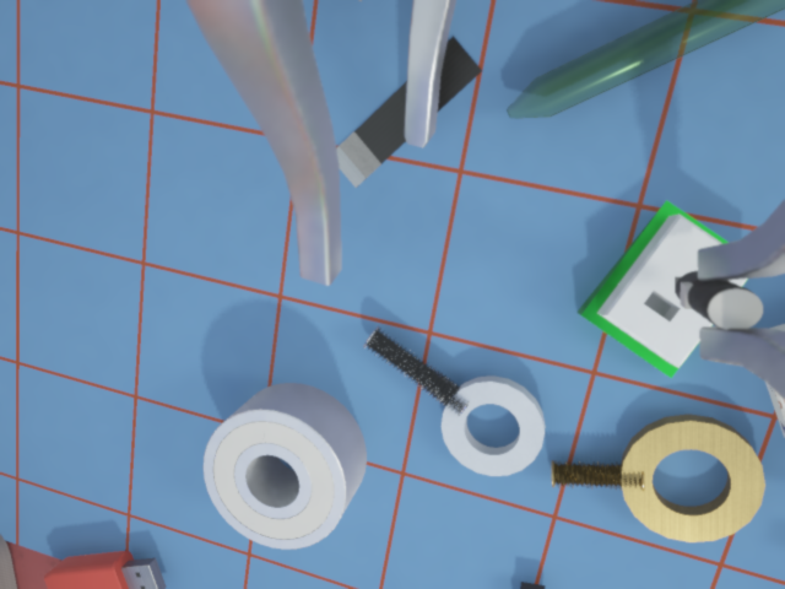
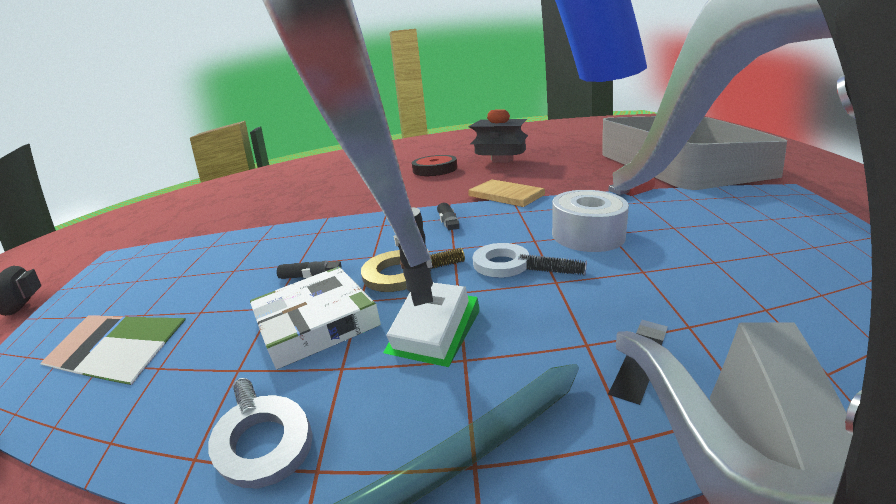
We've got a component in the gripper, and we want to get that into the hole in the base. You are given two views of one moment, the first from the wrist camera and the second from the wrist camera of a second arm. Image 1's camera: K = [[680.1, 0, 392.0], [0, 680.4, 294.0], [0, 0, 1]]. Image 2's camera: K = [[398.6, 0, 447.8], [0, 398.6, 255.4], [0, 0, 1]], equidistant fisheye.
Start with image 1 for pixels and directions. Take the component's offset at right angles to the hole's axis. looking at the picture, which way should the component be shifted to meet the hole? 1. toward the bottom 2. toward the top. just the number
1
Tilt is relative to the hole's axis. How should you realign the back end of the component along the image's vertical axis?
Tilt it up
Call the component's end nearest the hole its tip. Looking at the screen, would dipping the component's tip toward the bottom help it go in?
Yes
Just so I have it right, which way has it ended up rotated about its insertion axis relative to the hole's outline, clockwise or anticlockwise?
Anticlockwise
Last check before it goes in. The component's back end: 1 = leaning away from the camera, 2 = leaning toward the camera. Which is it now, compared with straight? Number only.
2
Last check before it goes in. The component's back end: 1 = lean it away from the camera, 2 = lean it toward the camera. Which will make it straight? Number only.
1
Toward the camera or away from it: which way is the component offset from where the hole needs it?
Away
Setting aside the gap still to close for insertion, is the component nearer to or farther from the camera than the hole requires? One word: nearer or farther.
farther
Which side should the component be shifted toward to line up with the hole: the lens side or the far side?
the lens side
